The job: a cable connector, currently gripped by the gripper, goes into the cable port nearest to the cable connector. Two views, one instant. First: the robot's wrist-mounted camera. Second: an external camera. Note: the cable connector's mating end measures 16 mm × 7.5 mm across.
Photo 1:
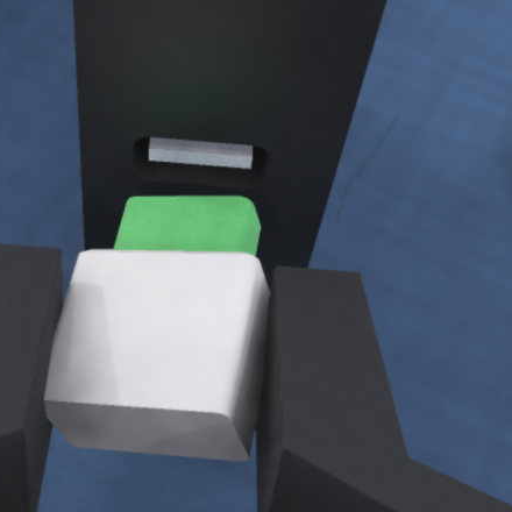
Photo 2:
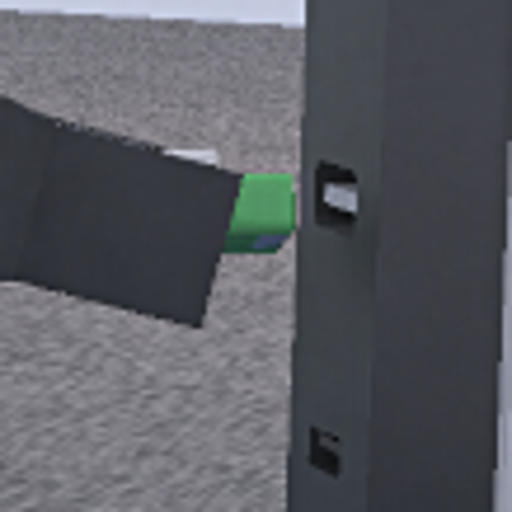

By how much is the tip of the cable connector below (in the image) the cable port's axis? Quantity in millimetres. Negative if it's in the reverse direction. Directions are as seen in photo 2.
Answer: +2

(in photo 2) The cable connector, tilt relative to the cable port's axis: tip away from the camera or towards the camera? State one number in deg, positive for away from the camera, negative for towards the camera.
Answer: -8

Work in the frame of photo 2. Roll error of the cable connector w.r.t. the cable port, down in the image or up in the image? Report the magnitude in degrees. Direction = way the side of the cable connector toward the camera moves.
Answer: up, 18°

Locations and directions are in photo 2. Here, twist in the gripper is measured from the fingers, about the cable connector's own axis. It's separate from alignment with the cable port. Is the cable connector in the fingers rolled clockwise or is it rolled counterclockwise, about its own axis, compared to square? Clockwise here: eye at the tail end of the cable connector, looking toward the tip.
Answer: counterclockwise

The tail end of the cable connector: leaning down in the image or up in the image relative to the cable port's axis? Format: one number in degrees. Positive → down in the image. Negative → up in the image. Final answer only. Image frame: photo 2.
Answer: +1

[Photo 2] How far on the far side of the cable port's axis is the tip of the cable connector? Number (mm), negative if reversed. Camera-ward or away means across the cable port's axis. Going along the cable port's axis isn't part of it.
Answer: +1

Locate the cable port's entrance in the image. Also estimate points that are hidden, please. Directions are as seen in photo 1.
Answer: [199, 163]

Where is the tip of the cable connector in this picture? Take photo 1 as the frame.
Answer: [193, 213]

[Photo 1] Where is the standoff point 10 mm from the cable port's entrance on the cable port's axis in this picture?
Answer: [196, 228]

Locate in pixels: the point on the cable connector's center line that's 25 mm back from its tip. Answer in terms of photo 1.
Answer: [150, 399]

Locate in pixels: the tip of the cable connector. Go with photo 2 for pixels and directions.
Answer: [284, 213]

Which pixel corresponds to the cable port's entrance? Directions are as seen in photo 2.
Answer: [335, 198]

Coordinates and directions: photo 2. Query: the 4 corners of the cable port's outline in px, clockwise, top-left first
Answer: [315, 158], [357, 171], [354, 239], [313, 224]

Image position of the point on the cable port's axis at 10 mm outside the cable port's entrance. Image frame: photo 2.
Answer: [257, 197]

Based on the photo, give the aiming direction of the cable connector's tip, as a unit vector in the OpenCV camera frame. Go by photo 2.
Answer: [0.99, 0.00, 0.10]

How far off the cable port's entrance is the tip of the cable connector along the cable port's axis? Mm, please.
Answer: 6 mm

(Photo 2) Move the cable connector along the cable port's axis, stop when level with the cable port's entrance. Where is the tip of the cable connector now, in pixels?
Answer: [333, 214]

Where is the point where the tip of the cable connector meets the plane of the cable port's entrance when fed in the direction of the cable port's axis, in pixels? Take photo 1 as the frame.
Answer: [196, 173]
